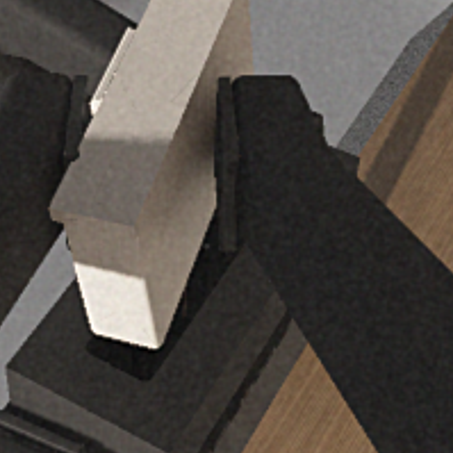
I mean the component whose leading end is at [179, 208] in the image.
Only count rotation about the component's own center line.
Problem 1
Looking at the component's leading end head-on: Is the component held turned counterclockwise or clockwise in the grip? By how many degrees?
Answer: 19° counterclockwise
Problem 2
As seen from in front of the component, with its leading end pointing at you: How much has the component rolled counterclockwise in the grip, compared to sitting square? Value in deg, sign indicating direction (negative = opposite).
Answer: 19
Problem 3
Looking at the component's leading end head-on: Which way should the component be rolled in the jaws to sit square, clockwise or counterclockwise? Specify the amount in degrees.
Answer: 19° clockwise
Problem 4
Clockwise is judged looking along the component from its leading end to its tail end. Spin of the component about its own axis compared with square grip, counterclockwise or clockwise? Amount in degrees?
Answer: 19° counterclockwise
